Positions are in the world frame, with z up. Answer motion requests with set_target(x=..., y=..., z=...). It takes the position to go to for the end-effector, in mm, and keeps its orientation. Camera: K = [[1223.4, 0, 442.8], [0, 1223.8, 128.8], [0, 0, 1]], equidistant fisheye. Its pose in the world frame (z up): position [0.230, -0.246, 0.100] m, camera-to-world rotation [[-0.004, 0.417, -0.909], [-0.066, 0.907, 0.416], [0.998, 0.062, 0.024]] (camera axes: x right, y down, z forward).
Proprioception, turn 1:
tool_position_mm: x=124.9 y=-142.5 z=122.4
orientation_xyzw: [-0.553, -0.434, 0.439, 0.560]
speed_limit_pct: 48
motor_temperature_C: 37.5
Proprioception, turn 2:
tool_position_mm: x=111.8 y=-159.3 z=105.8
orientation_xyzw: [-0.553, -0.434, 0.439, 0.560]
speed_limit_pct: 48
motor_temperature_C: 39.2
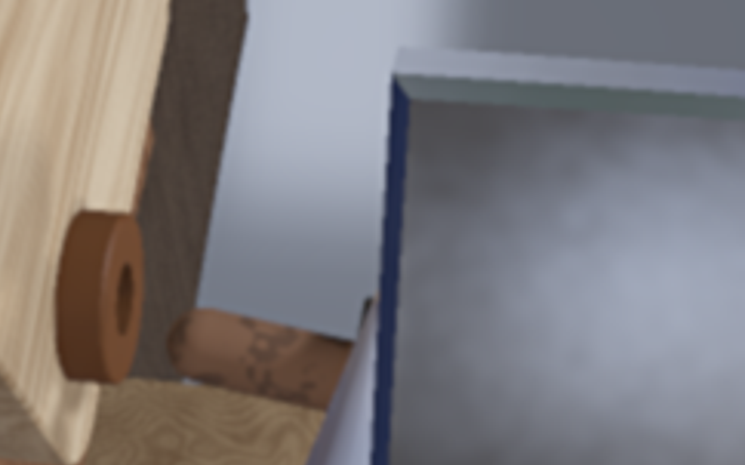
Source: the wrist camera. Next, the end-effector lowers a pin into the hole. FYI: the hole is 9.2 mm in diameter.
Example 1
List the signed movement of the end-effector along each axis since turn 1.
x=-13.1 y=-16.8 z=-16.6
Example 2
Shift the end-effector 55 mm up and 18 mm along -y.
set_target(x=111.8, y=-177.3, z=160.8)
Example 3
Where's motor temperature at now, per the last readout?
39.2 C
